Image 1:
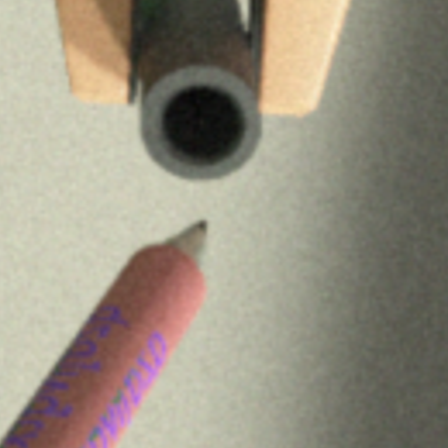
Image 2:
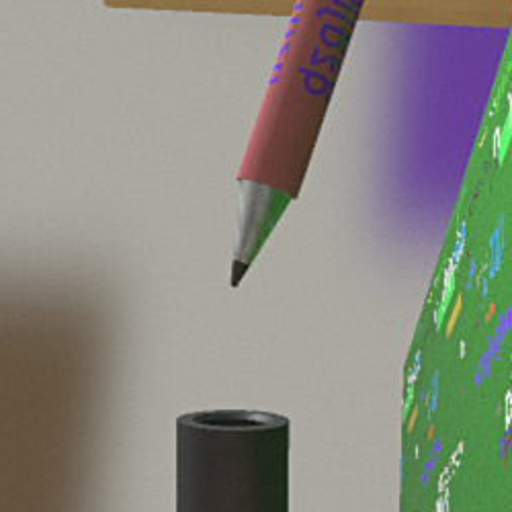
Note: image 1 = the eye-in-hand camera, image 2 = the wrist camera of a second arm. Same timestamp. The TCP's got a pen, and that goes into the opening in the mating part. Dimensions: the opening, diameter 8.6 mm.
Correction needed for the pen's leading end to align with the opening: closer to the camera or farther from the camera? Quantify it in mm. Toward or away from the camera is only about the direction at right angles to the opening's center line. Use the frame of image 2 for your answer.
4.9 mm closer

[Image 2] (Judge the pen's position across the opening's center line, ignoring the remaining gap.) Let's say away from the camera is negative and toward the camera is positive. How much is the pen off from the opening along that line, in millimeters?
-4.9 mm

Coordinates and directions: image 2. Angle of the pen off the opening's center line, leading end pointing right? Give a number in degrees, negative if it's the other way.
-18.4

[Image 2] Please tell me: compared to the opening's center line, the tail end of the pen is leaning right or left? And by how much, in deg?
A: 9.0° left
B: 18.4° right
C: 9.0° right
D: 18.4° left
B

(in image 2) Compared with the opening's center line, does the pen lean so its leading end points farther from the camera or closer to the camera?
Closer

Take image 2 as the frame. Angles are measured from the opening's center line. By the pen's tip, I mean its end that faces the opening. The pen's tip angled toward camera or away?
toward
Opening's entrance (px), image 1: (200, 124)
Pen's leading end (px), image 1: (204, 222)
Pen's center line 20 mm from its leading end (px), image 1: (142, 316)
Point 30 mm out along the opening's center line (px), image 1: (211, 236)
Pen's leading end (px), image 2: (233, 286)
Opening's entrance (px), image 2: (233, 419)
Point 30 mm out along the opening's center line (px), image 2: (235, 169)
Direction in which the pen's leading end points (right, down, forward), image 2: [-0.32, 0.94, -0.10]
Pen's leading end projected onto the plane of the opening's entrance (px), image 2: (232, 412)
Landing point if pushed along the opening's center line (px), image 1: (198, 165)

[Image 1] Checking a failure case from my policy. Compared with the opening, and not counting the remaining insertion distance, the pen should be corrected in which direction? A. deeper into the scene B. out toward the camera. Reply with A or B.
B

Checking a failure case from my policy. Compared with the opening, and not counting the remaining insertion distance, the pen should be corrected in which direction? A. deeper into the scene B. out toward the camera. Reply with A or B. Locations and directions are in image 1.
B
